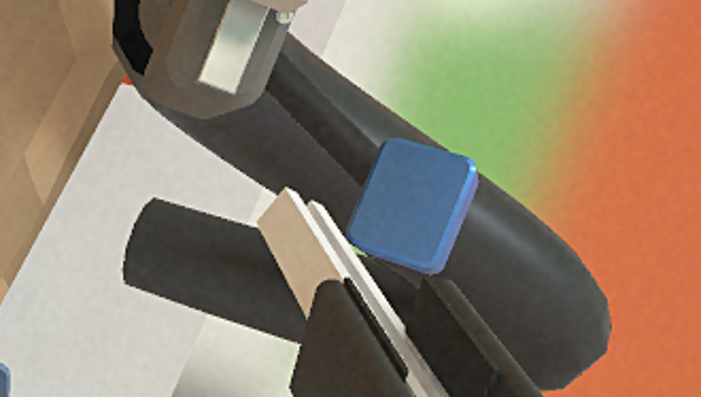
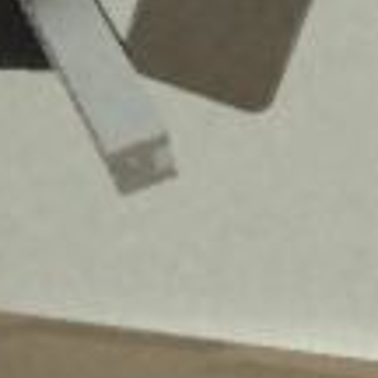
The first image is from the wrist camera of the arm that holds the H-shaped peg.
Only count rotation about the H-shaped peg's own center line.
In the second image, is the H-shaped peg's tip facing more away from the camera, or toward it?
Toward

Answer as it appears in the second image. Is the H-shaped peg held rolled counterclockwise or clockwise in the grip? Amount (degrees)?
27.5 degrees counterclockwise
